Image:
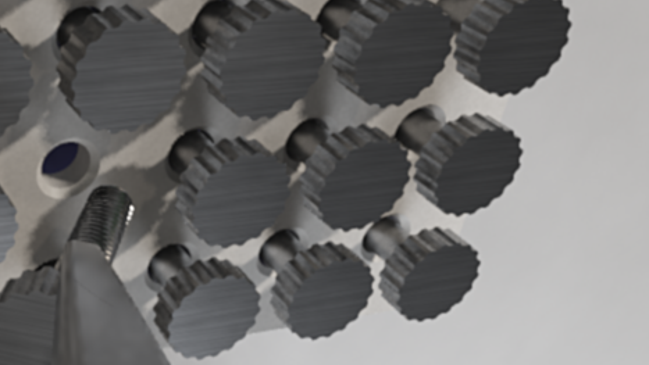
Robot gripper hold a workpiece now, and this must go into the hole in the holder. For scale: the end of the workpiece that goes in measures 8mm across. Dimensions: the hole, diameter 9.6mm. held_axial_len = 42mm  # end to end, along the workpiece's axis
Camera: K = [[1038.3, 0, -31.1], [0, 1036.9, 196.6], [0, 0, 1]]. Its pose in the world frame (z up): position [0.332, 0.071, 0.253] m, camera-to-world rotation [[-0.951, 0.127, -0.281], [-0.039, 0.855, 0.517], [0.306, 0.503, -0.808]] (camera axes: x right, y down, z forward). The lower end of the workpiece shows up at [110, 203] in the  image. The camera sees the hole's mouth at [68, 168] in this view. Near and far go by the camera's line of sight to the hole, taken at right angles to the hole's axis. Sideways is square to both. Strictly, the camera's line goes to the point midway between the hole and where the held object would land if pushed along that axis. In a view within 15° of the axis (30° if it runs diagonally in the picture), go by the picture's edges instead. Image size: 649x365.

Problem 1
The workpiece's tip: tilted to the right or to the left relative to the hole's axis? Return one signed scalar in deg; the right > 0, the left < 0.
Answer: 28
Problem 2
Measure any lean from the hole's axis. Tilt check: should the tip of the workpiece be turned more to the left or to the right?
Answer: left
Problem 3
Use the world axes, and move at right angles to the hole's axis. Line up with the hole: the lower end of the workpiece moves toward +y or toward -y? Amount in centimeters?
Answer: 0.07 cm -y
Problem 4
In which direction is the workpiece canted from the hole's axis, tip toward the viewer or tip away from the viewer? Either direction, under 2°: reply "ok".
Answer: Away
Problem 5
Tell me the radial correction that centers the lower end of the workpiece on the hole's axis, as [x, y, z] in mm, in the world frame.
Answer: [2.9, -0.7, 0.0]
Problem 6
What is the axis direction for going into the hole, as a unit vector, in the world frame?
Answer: [0.00, 0.00, -1.00]
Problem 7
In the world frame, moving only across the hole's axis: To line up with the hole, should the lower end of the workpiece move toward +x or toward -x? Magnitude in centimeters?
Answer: 0.29 cm +x
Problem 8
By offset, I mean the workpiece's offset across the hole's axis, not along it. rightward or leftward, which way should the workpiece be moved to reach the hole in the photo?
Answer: leftward
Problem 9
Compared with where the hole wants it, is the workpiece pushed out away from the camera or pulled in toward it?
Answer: Pushed out
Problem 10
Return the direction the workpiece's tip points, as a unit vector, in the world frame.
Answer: [-0.59, 0.01, -0.80]
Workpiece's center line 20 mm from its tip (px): [83, 265]
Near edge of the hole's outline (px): [55, 152]
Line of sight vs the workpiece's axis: 31°
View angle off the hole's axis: 38°
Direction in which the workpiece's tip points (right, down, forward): [0.32, -0.47, 0.82]
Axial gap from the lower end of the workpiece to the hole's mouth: 1.17 cm
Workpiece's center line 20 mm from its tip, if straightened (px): [164, 269]
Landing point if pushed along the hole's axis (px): [83, 170]
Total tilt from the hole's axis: 36°
